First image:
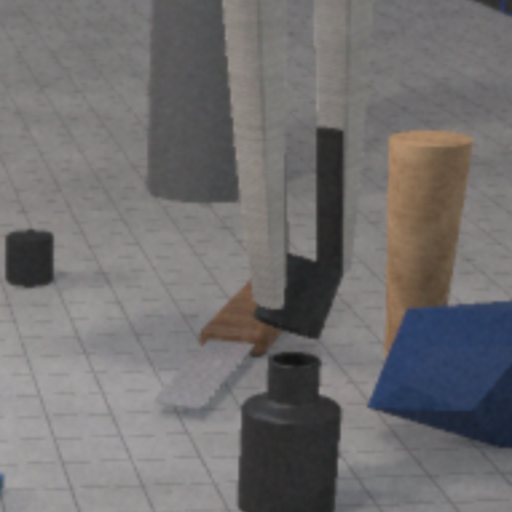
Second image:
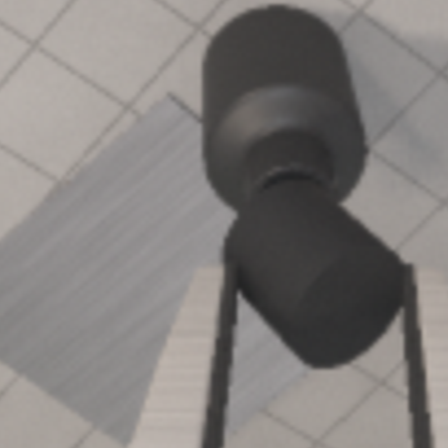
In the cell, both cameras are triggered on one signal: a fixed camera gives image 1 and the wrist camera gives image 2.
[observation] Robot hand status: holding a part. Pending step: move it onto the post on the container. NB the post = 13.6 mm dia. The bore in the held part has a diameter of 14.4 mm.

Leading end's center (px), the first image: (285, 328)
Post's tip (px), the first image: (294, 359)
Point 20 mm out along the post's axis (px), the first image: (299, 285)
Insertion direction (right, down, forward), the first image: [0.03, 0.92, 0.39]
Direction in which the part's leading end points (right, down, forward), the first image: [-0.34, 0.94, 0.08]
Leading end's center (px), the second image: (277, 236)
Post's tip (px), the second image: (292, 206)
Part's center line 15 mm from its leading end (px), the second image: (338, 297)
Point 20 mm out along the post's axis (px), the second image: (304, 295)
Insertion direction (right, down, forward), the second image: [-0.11, -0.40, 0.91]
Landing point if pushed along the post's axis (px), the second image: (273, 199)
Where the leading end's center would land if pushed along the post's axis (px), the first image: (283, 360)

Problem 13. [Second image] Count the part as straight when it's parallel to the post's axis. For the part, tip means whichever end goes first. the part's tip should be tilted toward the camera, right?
no

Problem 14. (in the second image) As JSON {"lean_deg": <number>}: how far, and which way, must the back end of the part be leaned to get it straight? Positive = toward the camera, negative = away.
{"lean_deg": 4}

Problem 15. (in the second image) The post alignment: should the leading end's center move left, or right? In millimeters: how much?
Right, 2.7 mm

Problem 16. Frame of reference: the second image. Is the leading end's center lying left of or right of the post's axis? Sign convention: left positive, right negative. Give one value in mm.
2.7

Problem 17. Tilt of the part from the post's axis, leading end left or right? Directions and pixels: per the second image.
Left

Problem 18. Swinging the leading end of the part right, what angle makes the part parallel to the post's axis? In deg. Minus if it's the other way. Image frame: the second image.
28

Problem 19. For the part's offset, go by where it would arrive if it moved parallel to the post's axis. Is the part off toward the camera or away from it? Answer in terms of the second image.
toward

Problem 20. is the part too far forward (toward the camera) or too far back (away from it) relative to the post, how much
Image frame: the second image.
too far forward, 1.7 mm
